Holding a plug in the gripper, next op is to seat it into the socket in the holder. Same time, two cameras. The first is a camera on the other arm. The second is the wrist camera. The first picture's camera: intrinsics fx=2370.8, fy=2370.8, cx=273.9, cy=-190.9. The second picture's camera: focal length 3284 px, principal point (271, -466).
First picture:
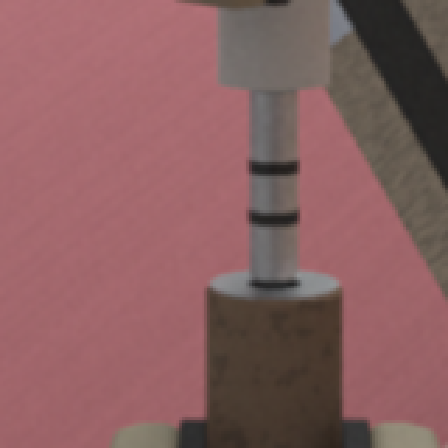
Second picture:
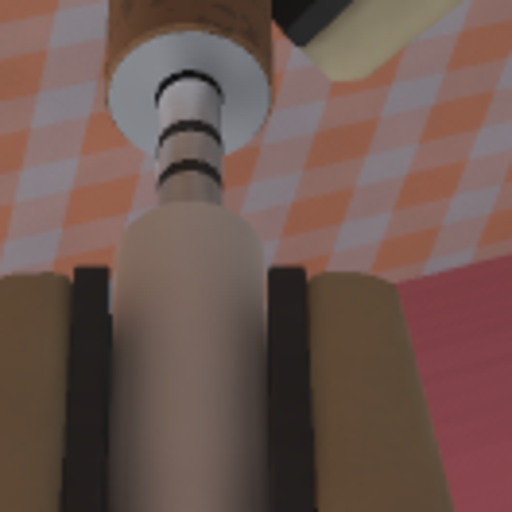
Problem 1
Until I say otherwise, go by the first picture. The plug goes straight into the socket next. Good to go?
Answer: Yes. It's lined up and straight, so guide it straight in.
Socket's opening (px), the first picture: (274, 284)
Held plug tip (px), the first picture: (273, 282)
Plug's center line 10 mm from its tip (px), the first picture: (273, 139)
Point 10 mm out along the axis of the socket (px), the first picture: (274, 141)
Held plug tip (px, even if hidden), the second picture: (190, 98)
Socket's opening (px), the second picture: (189, 97)
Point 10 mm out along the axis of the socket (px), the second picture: (188, 210)
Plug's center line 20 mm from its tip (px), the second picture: (189, 338)
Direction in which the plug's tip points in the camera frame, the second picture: [-0.02, -0.45, 0.89]
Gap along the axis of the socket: 0 mm
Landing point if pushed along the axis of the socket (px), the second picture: (190, 97)
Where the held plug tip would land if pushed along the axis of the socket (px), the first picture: (273, 284)
